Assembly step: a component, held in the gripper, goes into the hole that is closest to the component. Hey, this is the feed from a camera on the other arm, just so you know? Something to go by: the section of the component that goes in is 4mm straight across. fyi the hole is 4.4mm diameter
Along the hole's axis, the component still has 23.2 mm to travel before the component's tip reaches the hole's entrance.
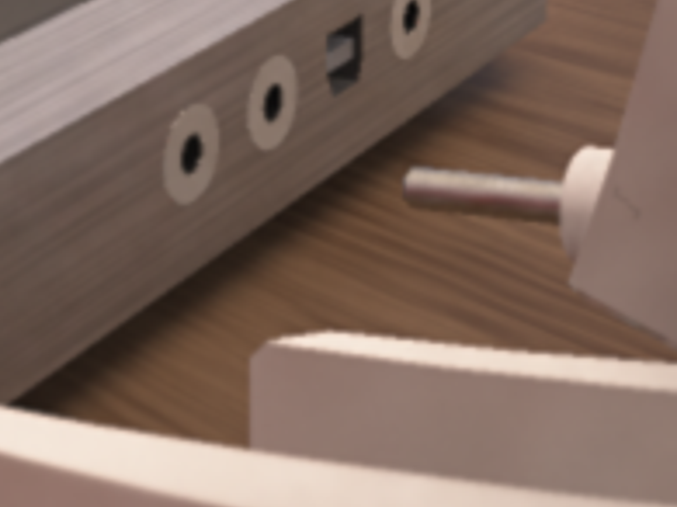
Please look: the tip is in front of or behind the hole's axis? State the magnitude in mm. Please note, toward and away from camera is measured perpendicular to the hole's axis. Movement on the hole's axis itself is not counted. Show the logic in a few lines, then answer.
Tip at [409, 187], hole at [191, 153]
Gap along the axis ≈ 23.2 mm
Pushed straight in, it lands at [205, 145]
Its miss has a component of 12.2 px away from the viewer
Scale that way ≈ 4.95 px/mm
Offset = 12.2 / 4.95 = 2.5 mm
=> 2.5 mm behind
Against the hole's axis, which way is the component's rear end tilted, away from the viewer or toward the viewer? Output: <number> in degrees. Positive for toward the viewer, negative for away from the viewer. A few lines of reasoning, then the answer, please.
If it were straight, the component would be seen about 65° from end-on
It's seen about 63° from end-on
Its rear end leans 65 - 63 = 2° toward the viewer, so its tip points away from the viewer
=> 2
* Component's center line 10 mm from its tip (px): [504, 197]
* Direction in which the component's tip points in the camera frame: [-0.81, -0.05, 0.58]
